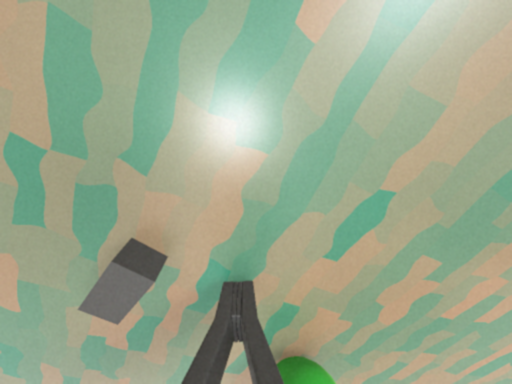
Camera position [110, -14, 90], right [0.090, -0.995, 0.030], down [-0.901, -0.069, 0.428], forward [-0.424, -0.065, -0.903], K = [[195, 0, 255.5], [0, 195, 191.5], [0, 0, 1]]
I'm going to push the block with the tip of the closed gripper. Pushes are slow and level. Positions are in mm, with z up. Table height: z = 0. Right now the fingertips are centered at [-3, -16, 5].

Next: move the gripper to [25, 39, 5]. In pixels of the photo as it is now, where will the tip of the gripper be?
[143, 256]

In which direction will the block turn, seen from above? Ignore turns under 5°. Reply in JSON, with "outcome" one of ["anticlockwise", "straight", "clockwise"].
{"outcome": "anticlockwise"}
